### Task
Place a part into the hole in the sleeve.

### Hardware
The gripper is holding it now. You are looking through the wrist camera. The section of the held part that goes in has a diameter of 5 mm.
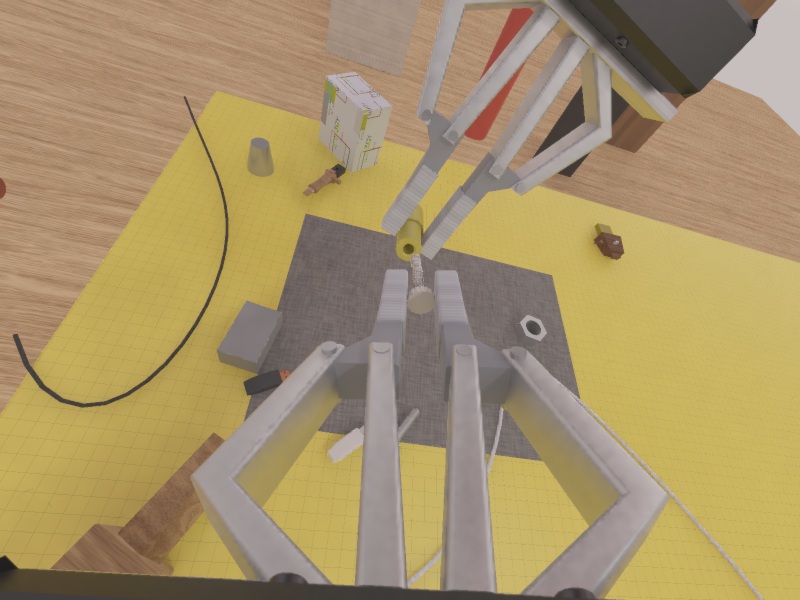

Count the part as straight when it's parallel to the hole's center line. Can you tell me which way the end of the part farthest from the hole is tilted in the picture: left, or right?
Right
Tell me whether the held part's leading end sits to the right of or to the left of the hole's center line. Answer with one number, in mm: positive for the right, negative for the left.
+3.6
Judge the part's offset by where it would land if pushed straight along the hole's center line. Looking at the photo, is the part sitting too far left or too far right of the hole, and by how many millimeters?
Too far right, 3.6 mm
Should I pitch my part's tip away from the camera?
Yes.
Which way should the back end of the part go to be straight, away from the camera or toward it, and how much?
Toward the camera, 3.4 degrees.
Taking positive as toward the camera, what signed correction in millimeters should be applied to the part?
-1.5 mm
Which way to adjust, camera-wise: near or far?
Far.
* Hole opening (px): (408, 250)
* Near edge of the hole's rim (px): (408, 244)
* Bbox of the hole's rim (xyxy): [402, 244, 414, 255]
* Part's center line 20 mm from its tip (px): (418, 280)
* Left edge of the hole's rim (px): (402, 249)
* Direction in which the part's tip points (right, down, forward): [-0.03, -0.59, 0.81]
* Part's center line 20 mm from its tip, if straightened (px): (414, 278)
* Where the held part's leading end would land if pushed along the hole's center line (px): (415, 247)
